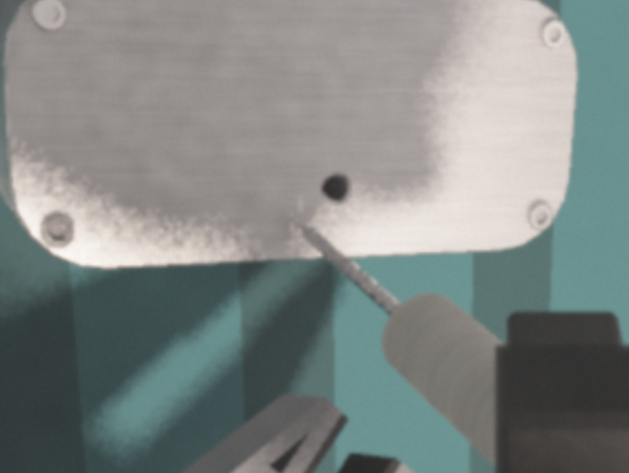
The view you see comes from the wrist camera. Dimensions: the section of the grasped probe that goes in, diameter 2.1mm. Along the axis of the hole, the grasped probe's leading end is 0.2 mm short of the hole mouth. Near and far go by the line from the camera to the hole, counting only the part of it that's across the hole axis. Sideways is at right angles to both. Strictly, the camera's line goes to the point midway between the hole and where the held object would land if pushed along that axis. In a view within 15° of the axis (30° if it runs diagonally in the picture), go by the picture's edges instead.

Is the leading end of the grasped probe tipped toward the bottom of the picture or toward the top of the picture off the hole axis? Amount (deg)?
5 degrees up
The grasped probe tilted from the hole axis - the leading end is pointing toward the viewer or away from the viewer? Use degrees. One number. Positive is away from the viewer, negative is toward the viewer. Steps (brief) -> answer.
Leading end at [301, 226]
50 mm back along its center line: [466, 373]
If it were straight, that would be at [447, 315]
The difference has a component of 47.7 px away from the viewer
At about 7.72 px/mm, that's 47.7 / 7.72 = 6.2 mm
Its rear end leans asin(6.2 / 50) = 7° that way, so its leading end points toward the viewer
Answer: -7
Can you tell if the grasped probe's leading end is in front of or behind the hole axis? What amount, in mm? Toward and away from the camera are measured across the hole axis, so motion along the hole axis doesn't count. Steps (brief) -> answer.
Leading end at [301, 226], hole at [336, 188]
Gap along the axis ≈ 0.2 mm
Pushed straight in, it lands at [301, 225]
Its miss has a component of 13.6 px toward the viewer
Scale that way ≈ 6.55 px/mm
Offset = 13.6 / 6.55 = 2.1 mm
Answer: 2.1 mm in front
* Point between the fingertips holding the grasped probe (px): [559, 452]
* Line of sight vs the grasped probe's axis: 30 degrees
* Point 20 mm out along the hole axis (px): [389, 215]
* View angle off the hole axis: 22 degrees
